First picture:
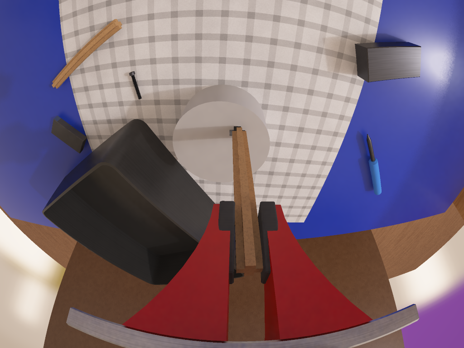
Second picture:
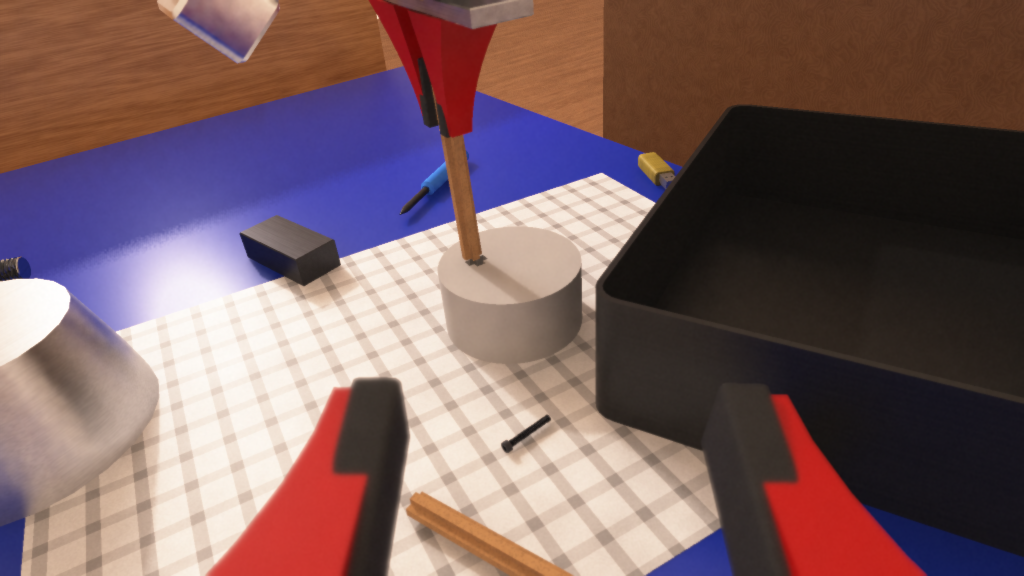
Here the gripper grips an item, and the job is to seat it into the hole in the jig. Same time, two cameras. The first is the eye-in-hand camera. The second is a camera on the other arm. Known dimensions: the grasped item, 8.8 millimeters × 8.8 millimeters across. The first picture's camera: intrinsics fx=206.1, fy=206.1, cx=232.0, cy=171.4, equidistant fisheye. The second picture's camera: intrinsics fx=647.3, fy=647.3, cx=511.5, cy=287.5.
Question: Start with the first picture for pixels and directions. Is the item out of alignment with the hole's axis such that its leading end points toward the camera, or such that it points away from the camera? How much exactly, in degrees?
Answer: away, 1°
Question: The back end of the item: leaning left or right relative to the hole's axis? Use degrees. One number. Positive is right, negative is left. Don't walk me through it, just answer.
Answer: 2
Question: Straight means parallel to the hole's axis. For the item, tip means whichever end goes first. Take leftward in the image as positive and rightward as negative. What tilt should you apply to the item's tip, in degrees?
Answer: -2°
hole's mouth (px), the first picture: (237, 133)
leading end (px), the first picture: (239, 133)
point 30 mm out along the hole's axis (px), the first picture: (237, 162)
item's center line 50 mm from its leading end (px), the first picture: (243, 190)
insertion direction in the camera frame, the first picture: [0.02, -0.66, 0.75]
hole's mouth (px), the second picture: (476, 260)
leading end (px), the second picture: (472, 256)
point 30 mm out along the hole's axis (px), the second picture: (469, 202)
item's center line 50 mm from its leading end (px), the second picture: (455, 155)
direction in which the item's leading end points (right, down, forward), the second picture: [0.11, 0.83, 0.55]
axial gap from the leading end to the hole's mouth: 2 mm
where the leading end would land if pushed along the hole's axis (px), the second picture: (472, 260)
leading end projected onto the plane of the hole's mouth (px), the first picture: (239, 131)
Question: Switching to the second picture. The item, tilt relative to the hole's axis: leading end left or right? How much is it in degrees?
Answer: right, 2°
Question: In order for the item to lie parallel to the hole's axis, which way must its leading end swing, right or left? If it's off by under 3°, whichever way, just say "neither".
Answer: neither
